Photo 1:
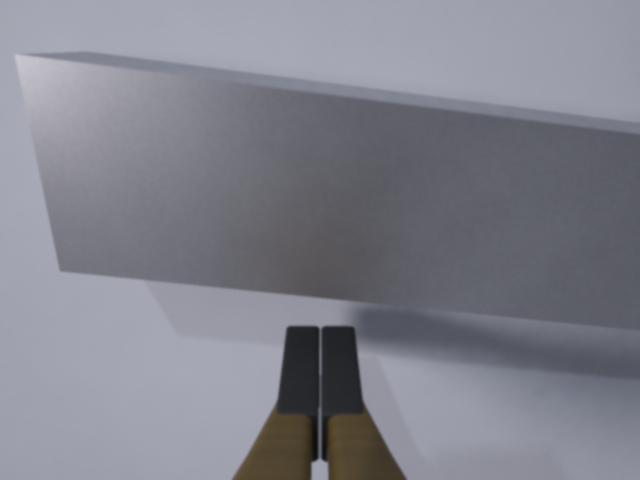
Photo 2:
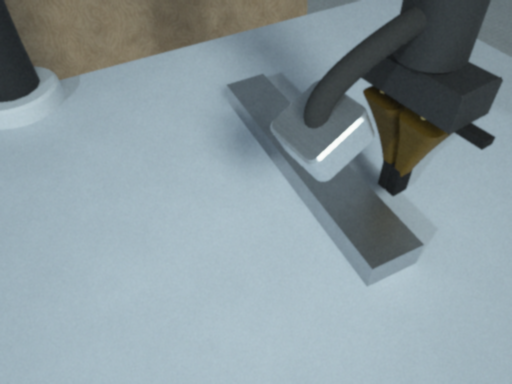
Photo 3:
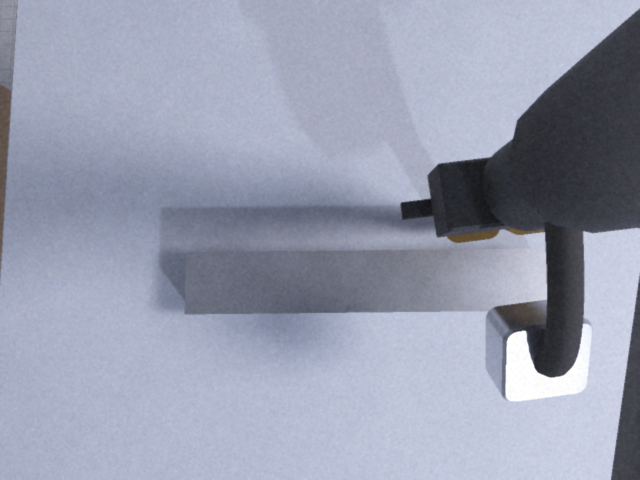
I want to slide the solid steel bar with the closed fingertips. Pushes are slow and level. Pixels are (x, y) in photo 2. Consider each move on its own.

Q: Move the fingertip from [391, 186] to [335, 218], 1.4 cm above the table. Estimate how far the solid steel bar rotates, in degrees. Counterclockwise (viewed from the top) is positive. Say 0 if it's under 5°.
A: -18

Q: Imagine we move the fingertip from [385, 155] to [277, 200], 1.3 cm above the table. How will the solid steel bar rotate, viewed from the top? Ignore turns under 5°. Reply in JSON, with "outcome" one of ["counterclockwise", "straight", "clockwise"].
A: {"outcome": "clockwise"}

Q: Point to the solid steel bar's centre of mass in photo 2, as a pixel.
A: [304, 157]

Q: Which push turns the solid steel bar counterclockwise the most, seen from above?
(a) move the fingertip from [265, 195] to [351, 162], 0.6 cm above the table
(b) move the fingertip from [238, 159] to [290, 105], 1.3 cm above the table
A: (a)

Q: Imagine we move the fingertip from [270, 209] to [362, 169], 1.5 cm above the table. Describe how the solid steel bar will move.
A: It slides, and turns counterclockwise by about 25° (seen from above).

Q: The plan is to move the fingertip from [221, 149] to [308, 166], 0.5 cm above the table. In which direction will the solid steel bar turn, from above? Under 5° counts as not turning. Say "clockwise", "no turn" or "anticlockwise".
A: no turn

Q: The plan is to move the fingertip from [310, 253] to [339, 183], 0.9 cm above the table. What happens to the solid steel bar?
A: It slides, and turns counterclockwise by about 15° (seen from above).

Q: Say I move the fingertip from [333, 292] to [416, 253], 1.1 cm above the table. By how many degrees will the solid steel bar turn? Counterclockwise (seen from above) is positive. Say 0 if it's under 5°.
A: 16

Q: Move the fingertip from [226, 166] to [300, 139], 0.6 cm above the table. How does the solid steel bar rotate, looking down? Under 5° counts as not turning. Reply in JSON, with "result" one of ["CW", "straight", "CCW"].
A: {"result": "CW"}

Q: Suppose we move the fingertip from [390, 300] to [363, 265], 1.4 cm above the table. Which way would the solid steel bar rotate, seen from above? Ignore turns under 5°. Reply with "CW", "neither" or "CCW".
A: neither

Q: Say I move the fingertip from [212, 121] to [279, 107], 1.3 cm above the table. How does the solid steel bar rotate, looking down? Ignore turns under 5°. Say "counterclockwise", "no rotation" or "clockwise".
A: clockwise
